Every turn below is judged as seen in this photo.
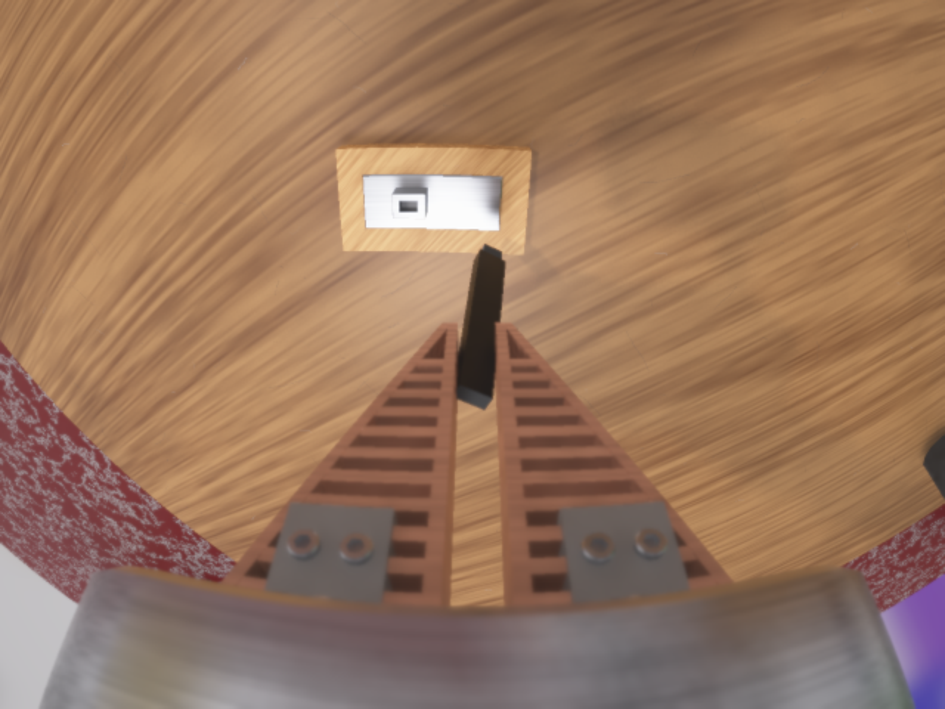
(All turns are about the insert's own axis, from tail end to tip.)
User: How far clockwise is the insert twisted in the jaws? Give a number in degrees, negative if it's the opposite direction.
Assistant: 26.3

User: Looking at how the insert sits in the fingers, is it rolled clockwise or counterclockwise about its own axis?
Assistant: clockwise

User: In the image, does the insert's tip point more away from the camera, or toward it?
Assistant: away
